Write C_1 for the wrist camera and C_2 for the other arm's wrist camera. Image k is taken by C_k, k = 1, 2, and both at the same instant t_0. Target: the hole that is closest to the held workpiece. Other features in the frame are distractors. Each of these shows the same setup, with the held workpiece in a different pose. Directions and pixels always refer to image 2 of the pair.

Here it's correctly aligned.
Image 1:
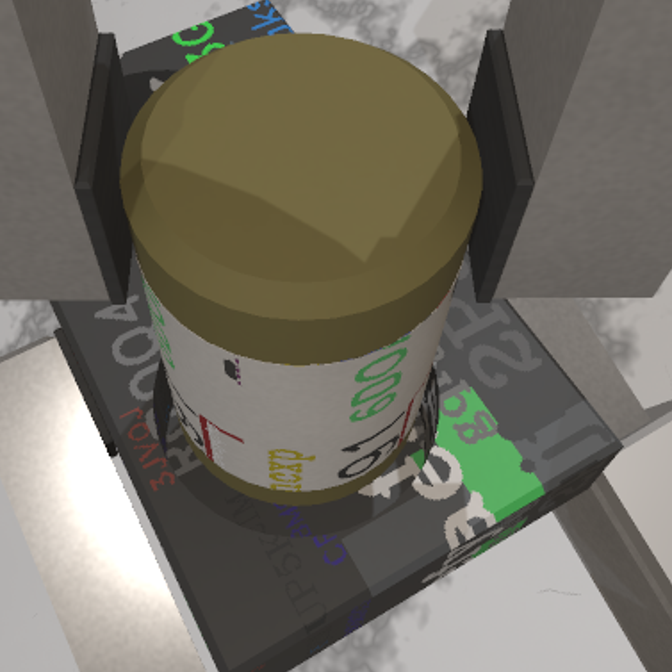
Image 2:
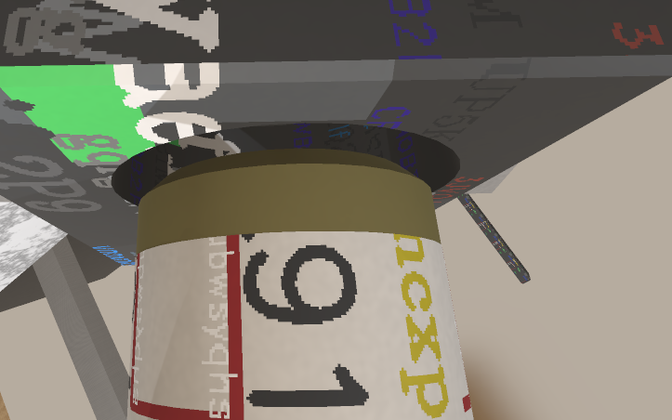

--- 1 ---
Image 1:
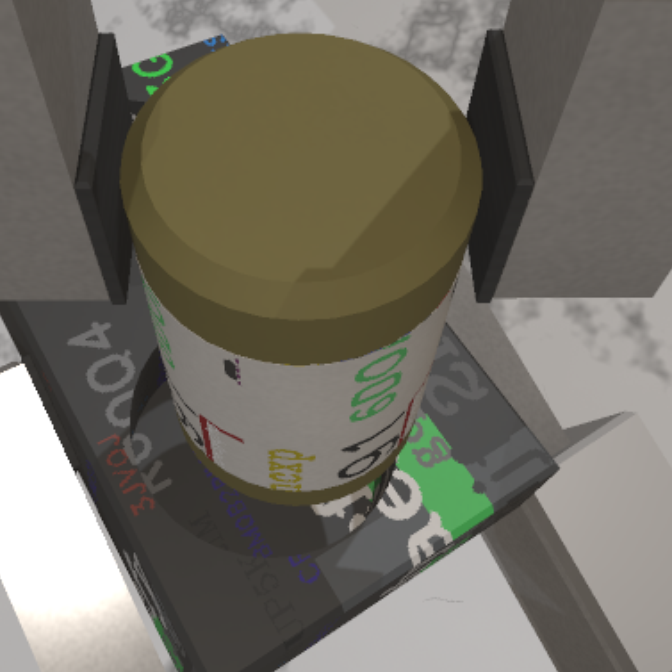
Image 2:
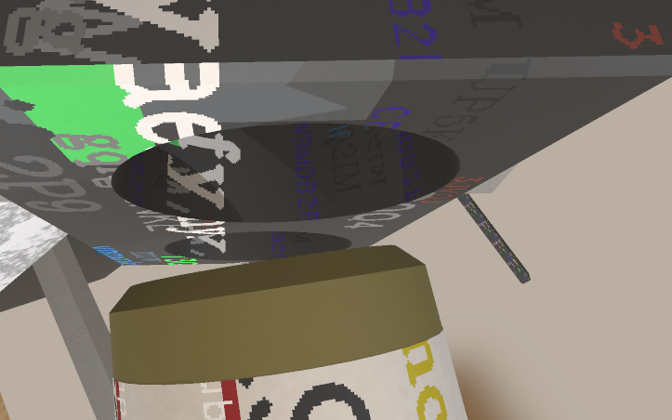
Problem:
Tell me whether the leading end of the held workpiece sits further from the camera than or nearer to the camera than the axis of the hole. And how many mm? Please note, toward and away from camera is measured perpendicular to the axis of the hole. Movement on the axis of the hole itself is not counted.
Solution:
1 mm nearer
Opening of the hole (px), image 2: (279, 188)
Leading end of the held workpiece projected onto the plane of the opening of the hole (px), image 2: (258, 186)
